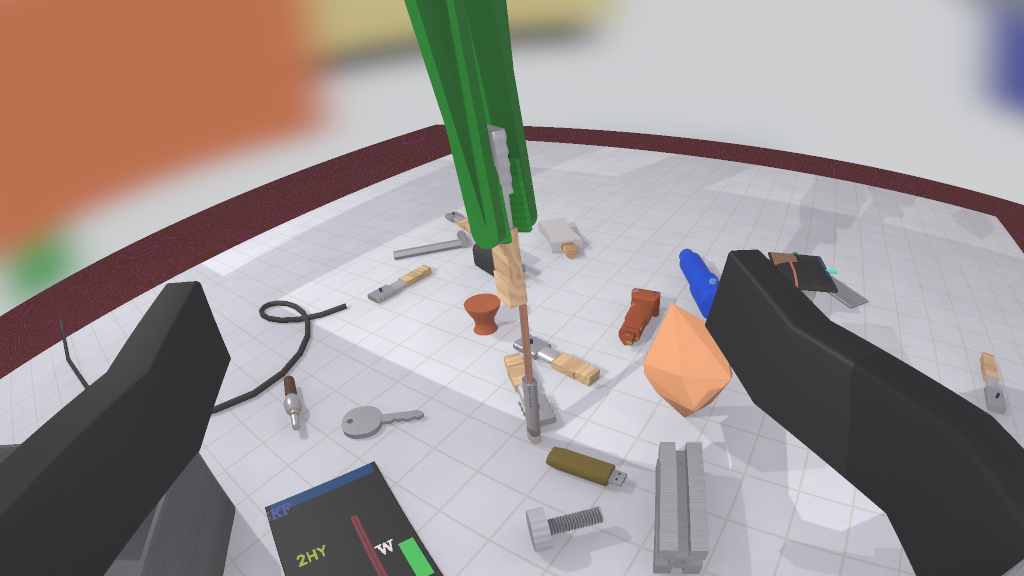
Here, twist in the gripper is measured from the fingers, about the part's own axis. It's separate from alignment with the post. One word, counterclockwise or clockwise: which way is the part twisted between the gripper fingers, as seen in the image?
clockwise

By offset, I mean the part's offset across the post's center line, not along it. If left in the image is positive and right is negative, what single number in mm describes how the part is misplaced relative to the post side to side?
+3.8 mm

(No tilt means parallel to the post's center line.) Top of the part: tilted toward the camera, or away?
Toward

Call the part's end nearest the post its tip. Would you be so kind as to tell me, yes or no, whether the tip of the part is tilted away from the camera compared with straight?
Yes

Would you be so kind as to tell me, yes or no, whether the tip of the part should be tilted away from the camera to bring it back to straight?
No

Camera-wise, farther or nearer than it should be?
Nearer

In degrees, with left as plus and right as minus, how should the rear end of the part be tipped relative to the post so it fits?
-2°

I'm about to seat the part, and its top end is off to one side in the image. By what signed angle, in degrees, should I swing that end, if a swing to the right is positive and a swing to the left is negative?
2°
